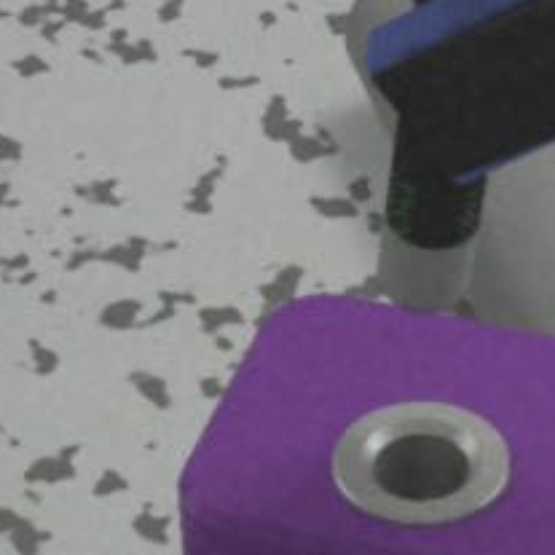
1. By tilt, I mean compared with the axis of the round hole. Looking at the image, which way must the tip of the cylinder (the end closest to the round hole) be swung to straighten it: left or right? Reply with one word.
right

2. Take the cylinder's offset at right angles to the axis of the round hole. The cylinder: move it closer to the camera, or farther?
Closer

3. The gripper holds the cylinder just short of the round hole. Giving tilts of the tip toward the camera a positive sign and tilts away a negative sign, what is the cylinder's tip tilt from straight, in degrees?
-8°

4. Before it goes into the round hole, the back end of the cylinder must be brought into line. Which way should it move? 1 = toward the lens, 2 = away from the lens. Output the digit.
2

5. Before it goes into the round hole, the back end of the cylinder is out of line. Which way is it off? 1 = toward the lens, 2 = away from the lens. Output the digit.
1

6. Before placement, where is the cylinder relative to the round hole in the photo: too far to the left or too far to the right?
It's too far to the right.

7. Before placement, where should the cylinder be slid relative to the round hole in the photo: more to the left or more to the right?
It should be slid more to the left.
